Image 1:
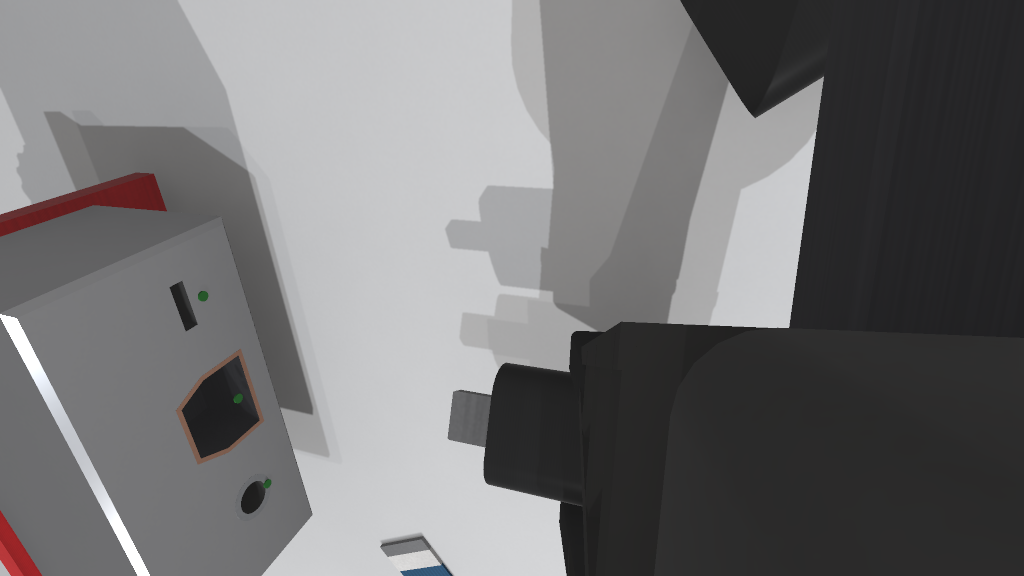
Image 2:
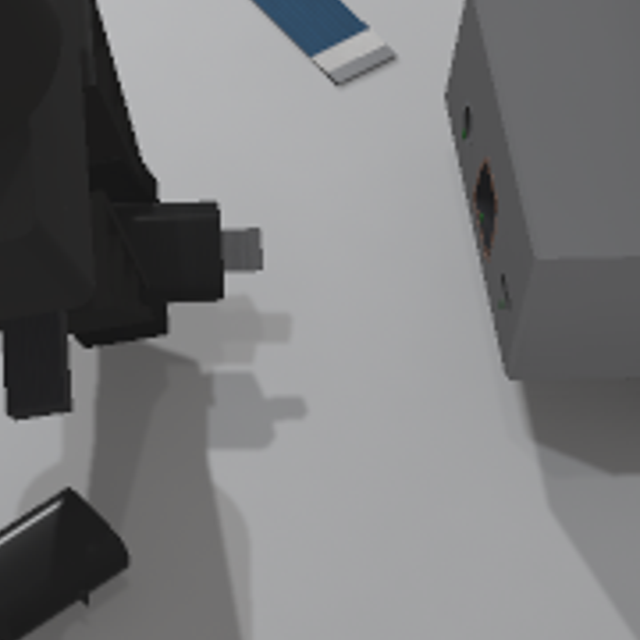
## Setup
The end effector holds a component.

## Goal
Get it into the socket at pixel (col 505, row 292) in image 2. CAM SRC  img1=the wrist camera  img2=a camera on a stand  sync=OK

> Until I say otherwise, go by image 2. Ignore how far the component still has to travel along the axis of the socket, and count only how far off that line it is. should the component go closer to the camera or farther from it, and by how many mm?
closer to the camera, 20.4 mm
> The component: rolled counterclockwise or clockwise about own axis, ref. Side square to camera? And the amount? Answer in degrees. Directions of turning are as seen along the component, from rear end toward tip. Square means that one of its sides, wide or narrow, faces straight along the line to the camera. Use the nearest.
Can't tell exactly from this view: probably between 22° clockwise and 18° counterclockwise. I'd look again from closer, or from another side.
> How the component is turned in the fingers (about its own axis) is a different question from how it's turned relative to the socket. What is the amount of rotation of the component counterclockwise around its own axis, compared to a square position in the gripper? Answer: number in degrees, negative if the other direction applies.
-14
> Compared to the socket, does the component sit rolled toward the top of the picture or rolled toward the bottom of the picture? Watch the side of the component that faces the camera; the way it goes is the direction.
down
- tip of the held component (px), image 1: (453, 414)
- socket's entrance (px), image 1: (184, 306)
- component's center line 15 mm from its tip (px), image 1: (530, 428)
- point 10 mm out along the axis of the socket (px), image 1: (225, 313)
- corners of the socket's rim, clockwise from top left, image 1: (169, 287), (182, 280), (197, 324), (185, 331)
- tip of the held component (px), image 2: (261, 249)
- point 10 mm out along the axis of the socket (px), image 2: (458, 293)
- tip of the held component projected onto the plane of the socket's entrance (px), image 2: (481, 243)
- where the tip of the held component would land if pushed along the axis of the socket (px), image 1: (251, 372)
